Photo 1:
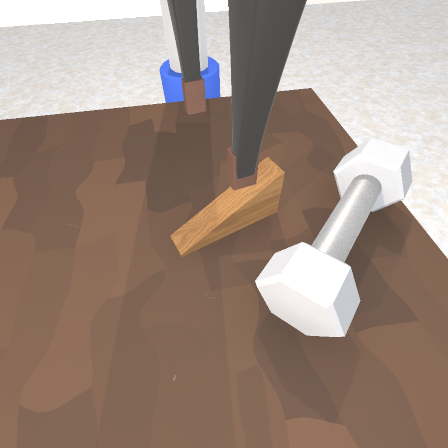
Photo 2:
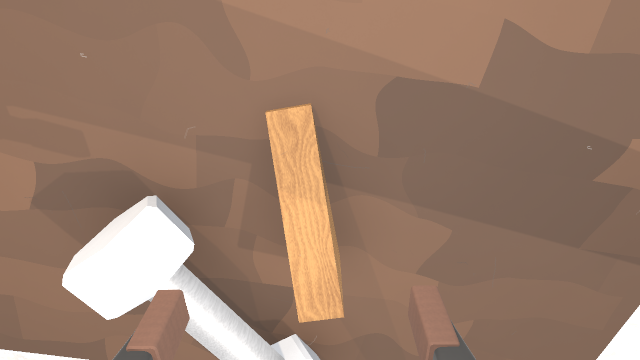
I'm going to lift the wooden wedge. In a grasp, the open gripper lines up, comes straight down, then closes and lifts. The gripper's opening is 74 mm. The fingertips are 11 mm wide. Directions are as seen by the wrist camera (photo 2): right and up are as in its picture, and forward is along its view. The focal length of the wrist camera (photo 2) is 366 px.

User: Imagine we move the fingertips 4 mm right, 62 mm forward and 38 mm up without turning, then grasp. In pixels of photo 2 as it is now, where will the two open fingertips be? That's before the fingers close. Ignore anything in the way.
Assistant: (239, 186) and (386, 183)

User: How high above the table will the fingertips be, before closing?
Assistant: 14 mm

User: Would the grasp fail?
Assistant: No.

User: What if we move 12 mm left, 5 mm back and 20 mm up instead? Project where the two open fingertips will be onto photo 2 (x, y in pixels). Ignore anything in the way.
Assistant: (143, 247) and (373, 242)

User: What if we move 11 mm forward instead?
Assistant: (198, 293) and (401, 290)

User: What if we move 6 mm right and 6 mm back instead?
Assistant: (200, 310) and (433, 306)
